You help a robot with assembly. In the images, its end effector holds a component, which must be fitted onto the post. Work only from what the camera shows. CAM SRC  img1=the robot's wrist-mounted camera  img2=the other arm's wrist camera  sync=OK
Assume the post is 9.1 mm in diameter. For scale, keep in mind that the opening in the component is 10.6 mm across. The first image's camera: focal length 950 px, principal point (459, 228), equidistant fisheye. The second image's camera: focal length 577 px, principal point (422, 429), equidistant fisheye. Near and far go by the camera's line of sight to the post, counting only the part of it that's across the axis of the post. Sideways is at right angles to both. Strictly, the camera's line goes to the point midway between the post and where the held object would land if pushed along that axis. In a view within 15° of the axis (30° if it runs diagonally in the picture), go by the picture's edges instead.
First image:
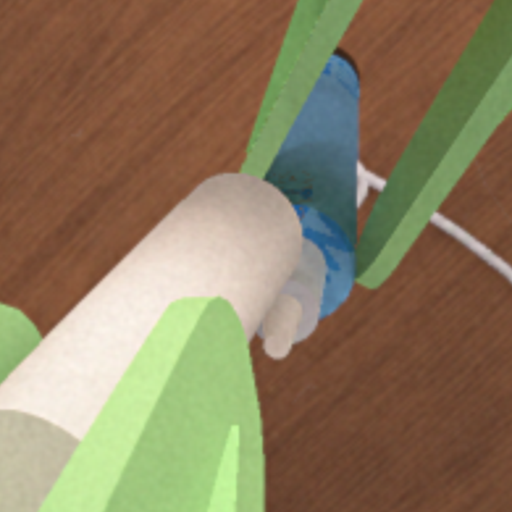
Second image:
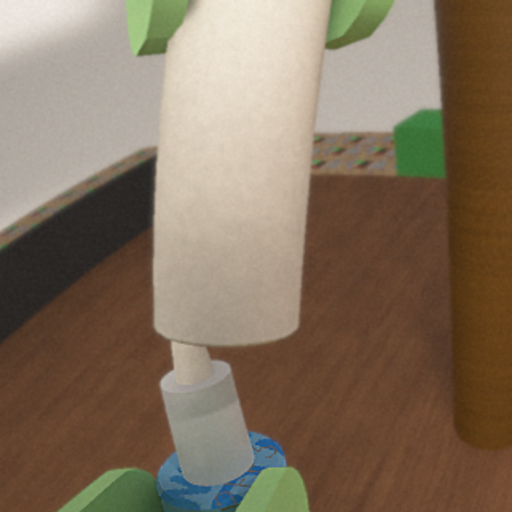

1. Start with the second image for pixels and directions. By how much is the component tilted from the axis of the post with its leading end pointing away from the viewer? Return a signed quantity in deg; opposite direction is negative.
-2
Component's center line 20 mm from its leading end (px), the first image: (165, 328)
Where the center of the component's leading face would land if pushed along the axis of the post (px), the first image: (243, 227)
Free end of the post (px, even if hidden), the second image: (180, 308)
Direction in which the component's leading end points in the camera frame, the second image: [-0.12, 0.90, 0.42]
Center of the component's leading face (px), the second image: (226, 325)
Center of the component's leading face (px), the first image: (241, 232)
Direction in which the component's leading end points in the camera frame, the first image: [0.10, -0.37, 0.92]
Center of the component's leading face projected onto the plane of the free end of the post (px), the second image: (229, 339)
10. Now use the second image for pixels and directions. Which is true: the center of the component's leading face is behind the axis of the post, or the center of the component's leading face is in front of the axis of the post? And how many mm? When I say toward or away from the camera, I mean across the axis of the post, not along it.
13 mm in front
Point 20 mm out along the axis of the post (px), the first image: (260, 459)
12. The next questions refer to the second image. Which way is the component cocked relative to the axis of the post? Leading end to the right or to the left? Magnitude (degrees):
11° left
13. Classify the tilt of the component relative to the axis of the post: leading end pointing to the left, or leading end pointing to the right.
Left
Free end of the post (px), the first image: (277, 346)
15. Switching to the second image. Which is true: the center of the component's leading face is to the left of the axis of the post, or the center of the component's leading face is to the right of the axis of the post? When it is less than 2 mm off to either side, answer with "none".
Right
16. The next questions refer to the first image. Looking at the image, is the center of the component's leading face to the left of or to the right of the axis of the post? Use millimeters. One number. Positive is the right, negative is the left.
-6
